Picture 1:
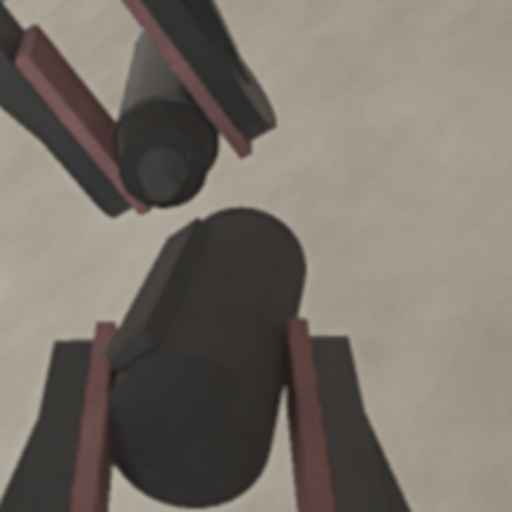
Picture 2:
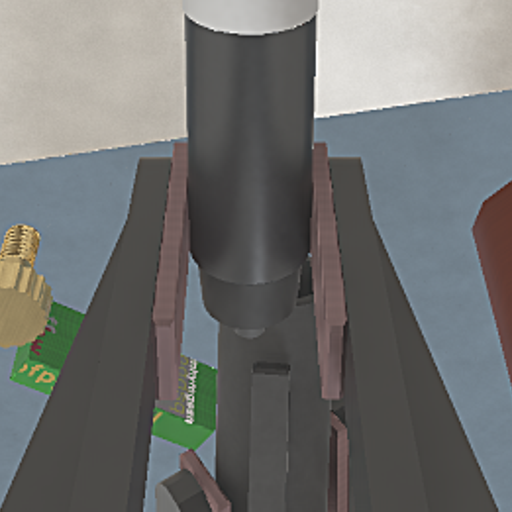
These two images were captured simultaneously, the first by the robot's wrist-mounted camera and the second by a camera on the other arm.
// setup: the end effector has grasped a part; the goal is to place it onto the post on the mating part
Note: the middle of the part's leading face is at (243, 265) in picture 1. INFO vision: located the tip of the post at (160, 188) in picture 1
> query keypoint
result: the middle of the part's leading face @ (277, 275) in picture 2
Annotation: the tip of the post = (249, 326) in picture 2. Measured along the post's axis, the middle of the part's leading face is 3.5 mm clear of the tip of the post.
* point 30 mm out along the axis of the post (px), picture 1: (141, 325)
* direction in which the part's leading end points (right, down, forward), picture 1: [0.13, -0.23, 0.97]
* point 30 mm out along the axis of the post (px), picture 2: (249, 500)
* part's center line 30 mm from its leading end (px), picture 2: (271, 468)
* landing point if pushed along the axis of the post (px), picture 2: (278, 255)
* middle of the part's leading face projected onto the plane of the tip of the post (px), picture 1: (243, 251)
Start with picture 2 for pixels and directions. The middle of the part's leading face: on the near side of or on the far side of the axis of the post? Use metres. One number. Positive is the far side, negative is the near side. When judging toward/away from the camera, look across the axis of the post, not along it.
0.0143
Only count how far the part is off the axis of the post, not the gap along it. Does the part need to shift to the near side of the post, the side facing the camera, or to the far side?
near
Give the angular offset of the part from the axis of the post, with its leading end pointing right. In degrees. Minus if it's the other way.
1
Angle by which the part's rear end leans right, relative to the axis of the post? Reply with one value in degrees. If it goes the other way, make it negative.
-1
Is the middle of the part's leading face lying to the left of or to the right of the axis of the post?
right
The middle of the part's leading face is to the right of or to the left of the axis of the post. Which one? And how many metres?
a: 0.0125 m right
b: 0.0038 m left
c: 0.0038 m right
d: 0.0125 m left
c
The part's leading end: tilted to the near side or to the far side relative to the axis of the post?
far side
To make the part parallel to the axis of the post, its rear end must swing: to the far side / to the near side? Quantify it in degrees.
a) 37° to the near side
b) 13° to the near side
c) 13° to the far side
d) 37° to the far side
c
